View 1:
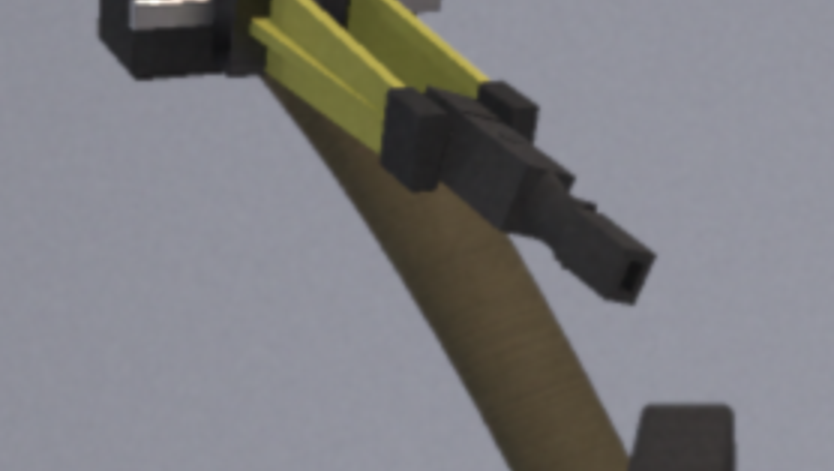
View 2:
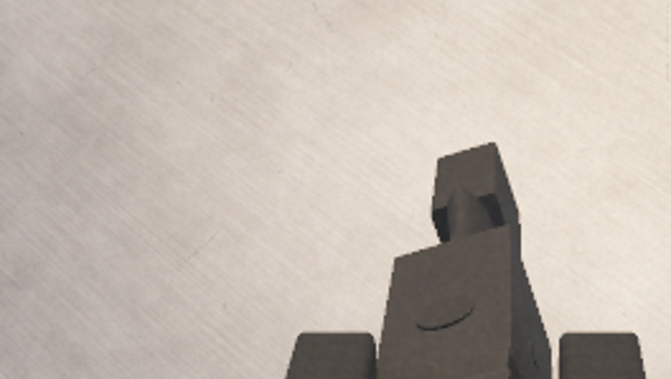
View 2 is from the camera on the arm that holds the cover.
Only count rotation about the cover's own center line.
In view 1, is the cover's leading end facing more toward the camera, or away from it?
Toward
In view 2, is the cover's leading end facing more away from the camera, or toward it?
Away
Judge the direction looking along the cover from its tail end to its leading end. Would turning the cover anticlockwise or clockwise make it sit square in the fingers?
Clockwise
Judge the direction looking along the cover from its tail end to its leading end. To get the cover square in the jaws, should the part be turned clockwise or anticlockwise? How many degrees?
17 degrees clockwise
